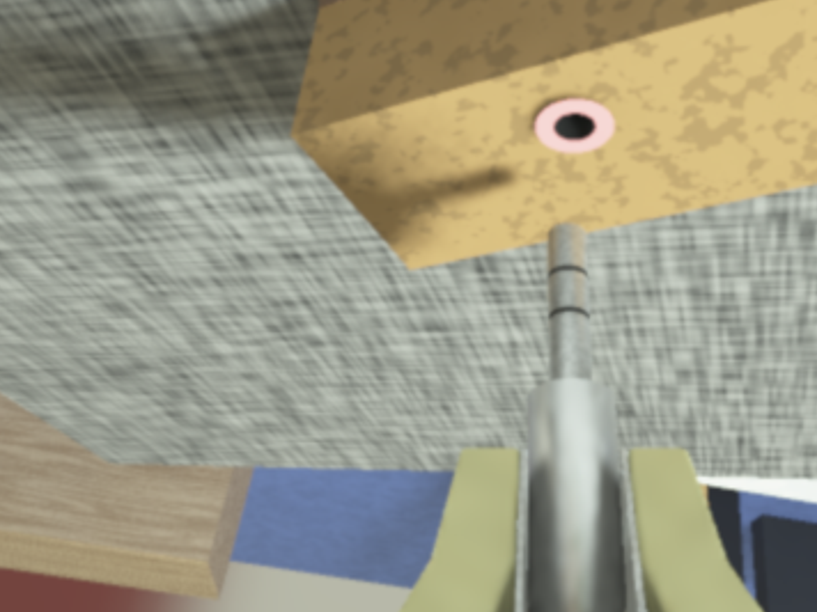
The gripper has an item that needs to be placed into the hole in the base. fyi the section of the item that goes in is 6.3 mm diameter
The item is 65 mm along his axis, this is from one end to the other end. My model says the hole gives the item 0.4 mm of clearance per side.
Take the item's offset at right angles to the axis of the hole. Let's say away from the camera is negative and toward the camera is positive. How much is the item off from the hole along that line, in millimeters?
-9.4 mm
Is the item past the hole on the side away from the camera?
Yes
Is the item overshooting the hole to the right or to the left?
left
